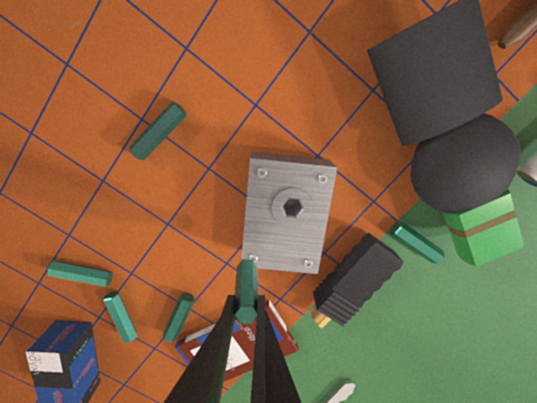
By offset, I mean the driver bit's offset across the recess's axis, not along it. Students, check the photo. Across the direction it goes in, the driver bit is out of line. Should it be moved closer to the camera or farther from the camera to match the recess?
Closer
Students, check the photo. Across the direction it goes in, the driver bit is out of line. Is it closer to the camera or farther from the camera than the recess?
Farther
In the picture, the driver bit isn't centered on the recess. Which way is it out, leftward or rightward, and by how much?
Leftward, 20.1 mm
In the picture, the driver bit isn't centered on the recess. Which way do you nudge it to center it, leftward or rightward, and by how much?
Rightward, 20.1 mm
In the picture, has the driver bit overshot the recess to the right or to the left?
It has overshot to the left.
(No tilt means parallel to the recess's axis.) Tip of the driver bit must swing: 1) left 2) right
2
